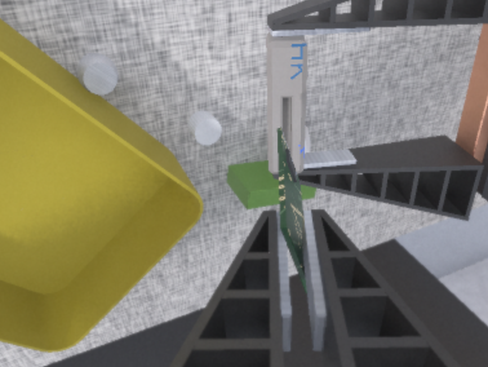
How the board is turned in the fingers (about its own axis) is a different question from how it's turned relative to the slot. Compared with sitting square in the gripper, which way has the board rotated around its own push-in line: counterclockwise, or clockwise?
It has rotated counterclockwise, by 18 degrees.
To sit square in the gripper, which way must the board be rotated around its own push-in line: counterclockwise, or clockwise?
It must be rotated clockwise, by 18 degrees.
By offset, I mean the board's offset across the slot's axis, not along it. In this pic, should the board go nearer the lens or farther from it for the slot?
Nearer
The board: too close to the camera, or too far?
Too far
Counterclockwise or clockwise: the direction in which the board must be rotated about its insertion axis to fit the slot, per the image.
clockwise
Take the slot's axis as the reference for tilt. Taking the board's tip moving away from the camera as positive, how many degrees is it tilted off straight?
-3°
